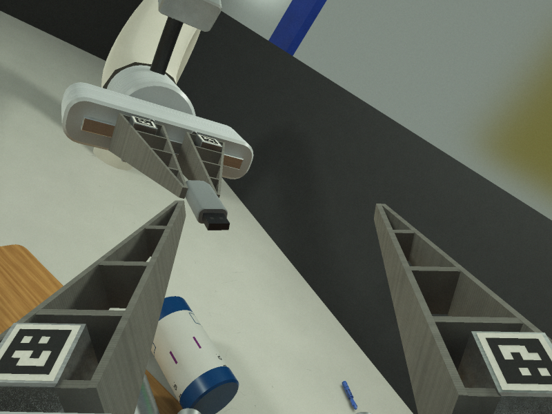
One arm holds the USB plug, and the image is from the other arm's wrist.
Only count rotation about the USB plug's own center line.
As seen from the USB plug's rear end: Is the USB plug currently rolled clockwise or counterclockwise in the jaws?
Clockwise
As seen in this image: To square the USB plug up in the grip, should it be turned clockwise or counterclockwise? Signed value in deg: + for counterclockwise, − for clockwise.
-11
